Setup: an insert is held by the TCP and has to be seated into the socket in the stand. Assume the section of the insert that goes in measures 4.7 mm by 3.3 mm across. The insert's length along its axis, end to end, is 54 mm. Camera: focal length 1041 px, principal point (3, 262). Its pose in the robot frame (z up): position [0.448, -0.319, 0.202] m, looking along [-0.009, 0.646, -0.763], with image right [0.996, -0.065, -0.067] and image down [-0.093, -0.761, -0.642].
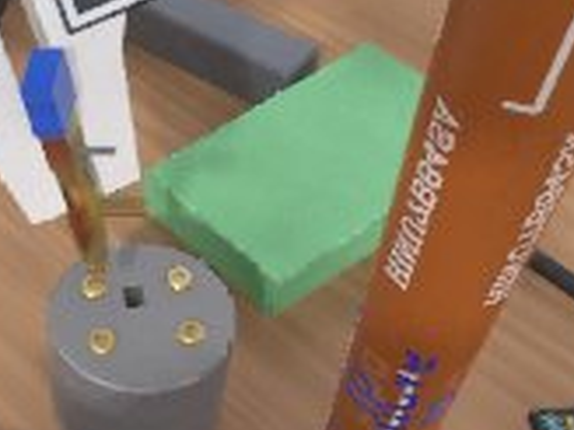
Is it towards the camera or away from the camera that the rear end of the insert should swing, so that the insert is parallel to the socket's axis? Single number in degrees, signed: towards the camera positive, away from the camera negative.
-2

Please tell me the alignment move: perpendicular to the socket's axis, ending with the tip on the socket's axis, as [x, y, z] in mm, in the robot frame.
[7.0, 2.9, 0.0]

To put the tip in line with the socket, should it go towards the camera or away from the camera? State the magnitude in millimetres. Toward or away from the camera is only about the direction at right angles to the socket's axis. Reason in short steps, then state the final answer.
Tip at (101, 275), socket at (134, 296)
Gap along the axis ≈ 11.1 mm
Pushed straight in, it lands at (101, 310)
Its miss has a component of 15.5 px towards the camera
Scale that way ≈ 3.89 px/mm
Offset = 15.5 / 3.89 = 4.0 mm
Answer: away, 4.0 mm

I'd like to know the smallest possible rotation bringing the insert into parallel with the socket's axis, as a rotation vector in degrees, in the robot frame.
[-1, 10, 0]

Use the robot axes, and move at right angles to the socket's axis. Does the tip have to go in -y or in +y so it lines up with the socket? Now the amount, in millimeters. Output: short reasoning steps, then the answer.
Move right ≈ 6.5 mm, along [0.99, -0.16, 0.00]
Move away from the camera ≈ 4.0 mm, along [0.16, 0.99, 0.00]
y: 6.5 × -0.16 + 4.0 × 0.99 = 2.9 mm
Answer: +y, 2.9 mm

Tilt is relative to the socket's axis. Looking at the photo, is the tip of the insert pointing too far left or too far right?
It's pointing too far right.

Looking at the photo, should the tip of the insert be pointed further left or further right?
It should be pointed further left.

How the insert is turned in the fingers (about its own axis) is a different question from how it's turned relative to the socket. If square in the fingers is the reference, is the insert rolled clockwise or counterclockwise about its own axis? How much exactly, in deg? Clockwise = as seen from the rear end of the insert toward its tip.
Hard to tell from this view: somewhere between 58° clockwise and 13° clockwise. A closer look or another angle would help.

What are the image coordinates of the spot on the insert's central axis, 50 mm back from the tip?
(47, 86)

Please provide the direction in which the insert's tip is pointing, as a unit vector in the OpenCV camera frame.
[0.25, 0.61, 0.76]

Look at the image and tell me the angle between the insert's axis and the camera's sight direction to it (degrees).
38°
